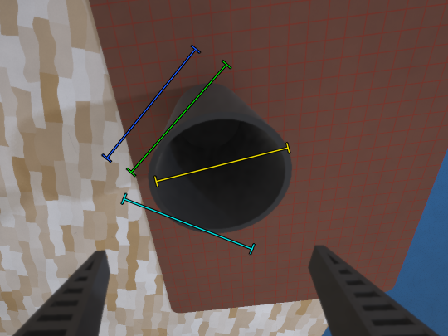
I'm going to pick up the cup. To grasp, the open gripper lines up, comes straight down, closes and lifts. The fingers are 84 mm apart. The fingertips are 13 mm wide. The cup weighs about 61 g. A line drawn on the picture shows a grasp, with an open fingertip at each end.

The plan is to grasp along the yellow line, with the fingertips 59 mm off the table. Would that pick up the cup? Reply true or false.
true
